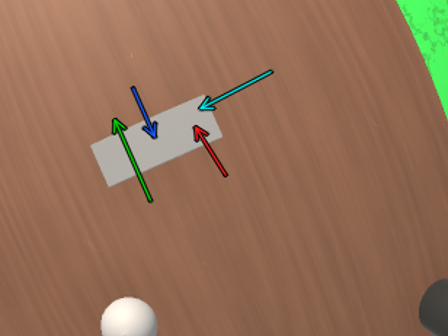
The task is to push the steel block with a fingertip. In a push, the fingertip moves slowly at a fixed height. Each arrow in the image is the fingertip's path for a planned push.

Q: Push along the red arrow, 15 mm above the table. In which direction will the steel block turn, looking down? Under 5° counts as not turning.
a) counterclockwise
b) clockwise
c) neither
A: a
